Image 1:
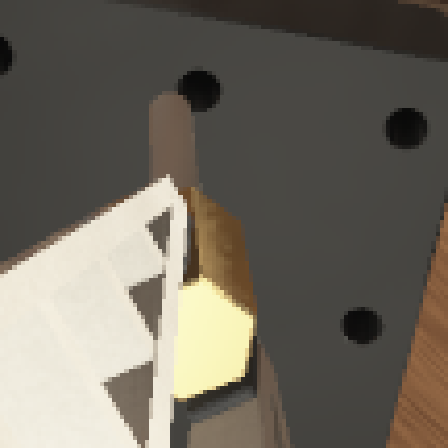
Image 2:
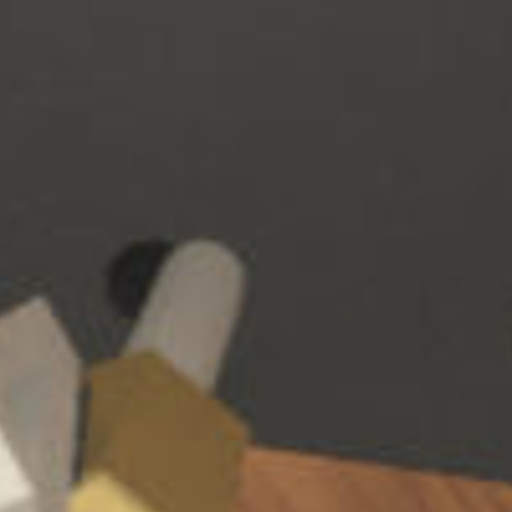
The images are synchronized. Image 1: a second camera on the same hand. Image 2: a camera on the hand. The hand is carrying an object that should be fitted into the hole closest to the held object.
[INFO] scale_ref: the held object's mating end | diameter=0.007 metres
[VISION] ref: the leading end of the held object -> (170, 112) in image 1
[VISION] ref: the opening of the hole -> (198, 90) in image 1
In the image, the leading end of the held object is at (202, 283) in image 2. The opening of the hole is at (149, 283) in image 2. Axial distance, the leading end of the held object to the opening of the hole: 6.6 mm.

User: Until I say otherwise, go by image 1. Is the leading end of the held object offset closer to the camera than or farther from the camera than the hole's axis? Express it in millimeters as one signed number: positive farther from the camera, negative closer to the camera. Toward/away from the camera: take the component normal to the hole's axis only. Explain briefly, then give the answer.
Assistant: Image 1: tip at (170, 112), hole at (198, 90)
Image 2: tip at (202, 283), hole at (149, 283)
Let g be the gap along the axis, d the offset away from image 1's camera, and s the offset to the right in image 1
s ≈ -3.4 mm
In image 1 it looks 4.9 mm out along the axis: 0.3 g + 0.96 d + 0.02 s = 4.9
In image 2 it looks 0.3 mm out along the axis: 0.29 g - 0.88 d - 0.37 s = 0.3
Solving: g = 6.4 mm, d = 3.2 mm
=> 3.2
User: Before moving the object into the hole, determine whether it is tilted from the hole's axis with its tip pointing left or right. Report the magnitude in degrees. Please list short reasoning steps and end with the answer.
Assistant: Tip at (170, 112)
50 mm back along its center line: (181, 241)
If it were straight, that would be at (130, 225)
The difference has a component of 53.8 px right
At about 7.51 px/mm, that's 53.8 / 7.51 = 7.2 mm
Its tail end leans asin(7.2 / 50) = 8° that way, so its tip points left
=> 8° left
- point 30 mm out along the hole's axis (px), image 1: (181, 147)
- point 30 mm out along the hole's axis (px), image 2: (159, 399)
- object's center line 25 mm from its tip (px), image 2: (170, 364)
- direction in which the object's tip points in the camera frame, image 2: [0.08, -0.33, 0.94]
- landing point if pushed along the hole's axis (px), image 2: (198, 260)
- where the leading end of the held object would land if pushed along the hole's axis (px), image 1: (174, 101)
